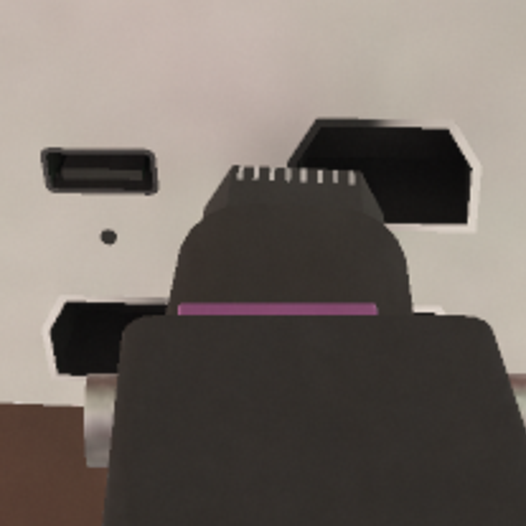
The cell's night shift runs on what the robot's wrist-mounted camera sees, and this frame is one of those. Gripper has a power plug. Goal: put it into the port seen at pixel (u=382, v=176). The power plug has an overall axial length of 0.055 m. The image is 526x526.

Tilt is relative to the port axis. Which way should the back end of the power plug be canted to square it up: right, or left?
It should be canted left.
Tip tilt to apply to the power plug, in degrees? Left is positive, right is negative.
-3°
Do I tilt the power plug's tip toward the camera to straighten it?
Yes.
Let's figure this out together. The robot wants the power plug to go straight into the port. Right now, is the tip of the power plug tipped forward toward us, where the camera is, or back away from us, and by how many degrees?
Back away from us, 11 degrees.
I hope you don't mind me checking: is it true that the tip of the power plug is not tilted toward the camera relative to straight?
Yes
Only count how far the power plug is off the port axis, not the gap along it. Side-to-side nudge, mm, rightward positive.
9 mm
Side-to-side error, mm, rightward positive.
-9 mm
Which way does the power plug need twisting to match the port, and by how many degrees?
Counterclockwise, 4°
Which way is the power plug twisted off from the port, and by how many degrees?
Clockwise, 4°
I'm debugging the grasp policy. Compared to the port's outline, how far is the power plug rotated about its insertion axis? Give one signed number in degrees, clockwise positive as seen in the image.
4°
